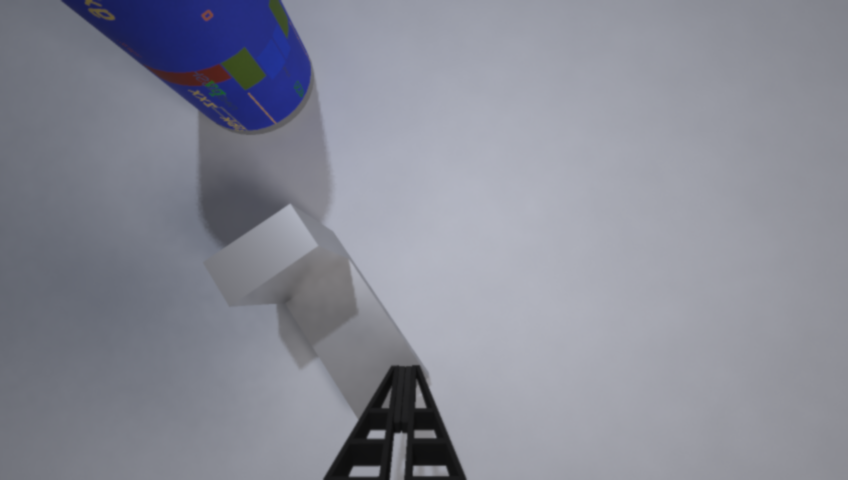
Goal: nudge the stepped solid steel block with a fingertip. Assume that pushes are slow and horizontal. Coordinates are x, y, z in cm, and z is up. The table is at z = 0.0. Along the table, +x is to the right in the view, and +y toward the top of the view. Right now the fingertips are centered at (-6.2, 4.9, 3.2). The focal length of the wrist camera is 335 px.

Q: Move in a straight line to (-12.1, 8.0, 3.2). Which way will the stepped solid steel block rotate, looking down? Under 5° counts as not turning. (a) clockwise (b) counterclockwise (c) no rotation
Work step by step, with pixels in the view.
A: The push goes from (405, 371) to (263, 292).
In the view, it goes mostly left.
The center of mass is at (318, 292). Projected to the push's height, it's at (307, 292).
The push's line passes below the center of mass.
Pushing left, below the center of mass, turns it clockwise.
Answer: a

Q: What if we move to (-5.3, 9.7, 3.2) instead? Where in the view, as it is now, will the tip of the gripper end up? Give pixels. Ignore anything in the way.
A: (426, 251)

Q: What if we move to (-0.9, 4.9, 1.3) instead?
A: (525, 361)
